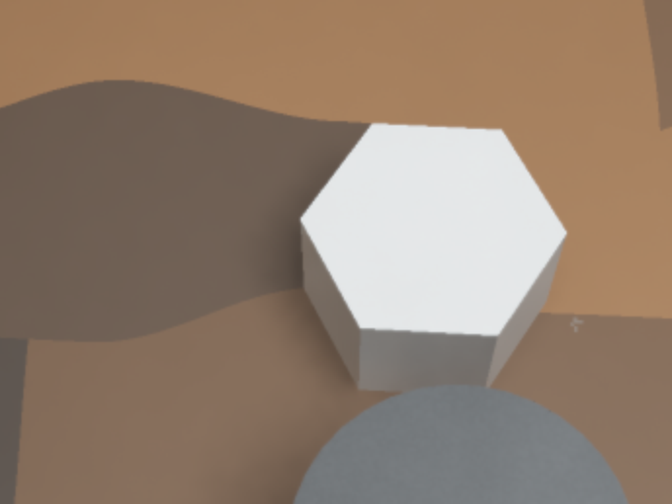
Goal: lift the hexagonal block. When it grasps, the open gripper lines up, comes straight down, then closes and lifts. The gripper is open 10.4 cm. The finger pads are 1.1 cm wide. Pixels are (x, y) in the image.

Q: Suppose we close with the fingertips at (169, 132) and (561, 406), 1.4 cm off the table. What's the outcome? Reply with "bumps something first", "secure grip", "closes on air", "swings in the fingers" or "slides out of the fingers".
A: secure grip
